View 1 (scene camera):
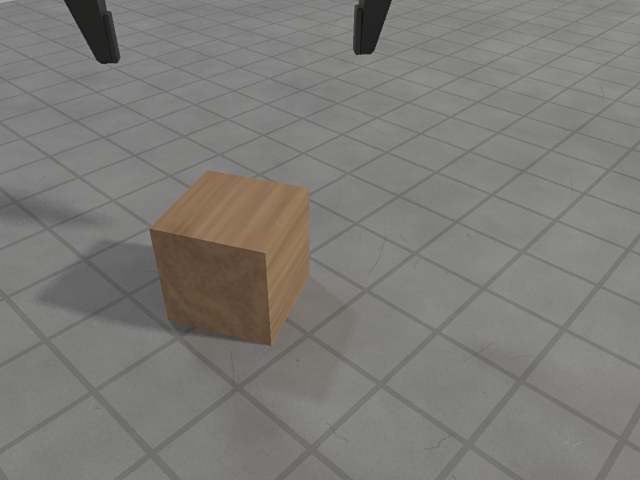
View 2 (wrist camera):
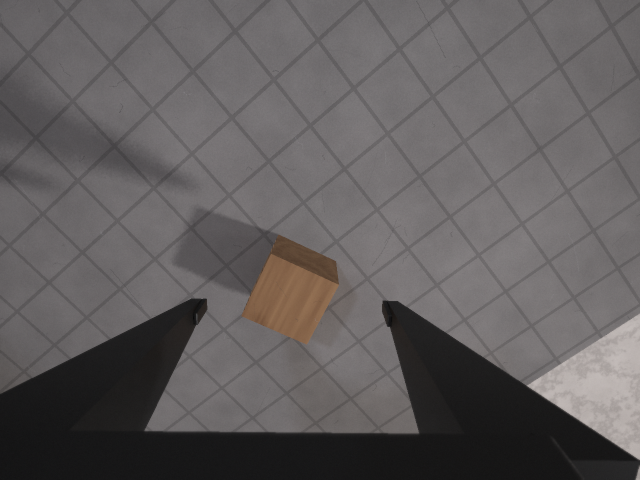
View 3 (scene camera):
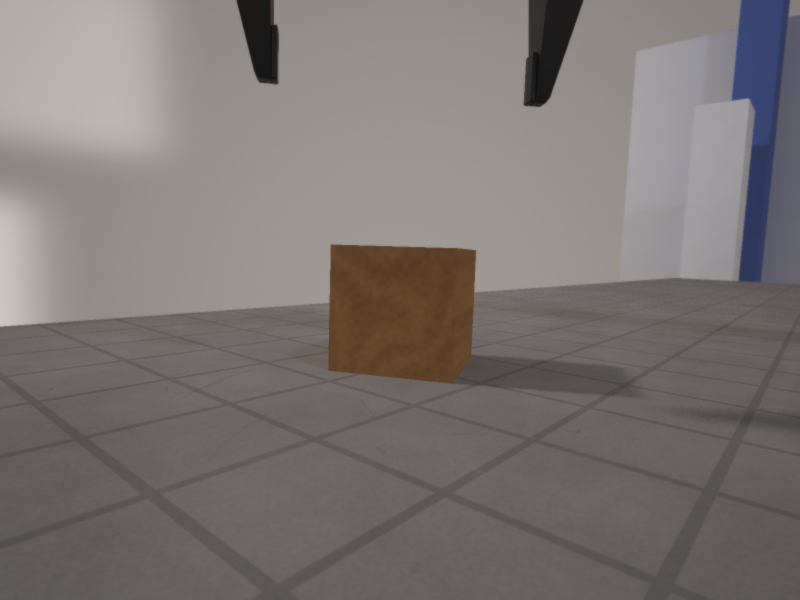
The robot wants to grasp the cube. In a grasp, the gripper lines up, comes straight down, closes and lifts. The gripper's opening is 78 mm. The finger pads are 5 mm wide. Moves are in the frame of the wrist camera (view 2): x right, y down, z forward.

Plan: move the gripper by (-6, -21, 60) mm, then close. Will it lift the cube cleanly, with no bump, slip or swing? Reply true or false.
false

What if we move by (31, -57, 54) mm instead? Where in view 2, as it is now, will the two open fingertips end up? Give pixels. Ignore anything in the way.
(287, 190) and (421, 192)

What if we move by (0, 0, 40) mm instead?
(228, 292) and (370, 293)

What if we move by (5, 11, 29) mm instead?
(232, 315) and (382, 316)

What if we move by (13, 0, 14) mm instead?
(241, 298) and (403, 300)

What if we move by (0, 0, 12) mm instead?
(213, 299) and (377, 301)

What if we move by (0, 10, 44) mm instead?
(230, 308) and (369, 309)

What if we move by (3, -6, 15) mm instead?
(222, 286) and (383, 287)
